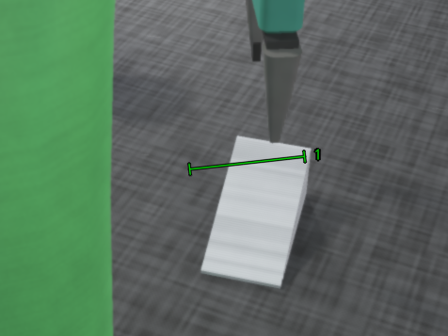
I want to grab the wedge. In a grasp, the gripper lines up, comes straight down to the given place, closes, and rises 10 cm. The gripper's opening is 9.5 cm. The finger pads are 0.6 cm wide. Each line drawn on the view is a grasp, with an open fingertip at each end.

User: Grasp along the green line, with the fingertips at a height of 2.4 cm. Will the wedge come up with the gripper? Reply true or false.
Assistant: false
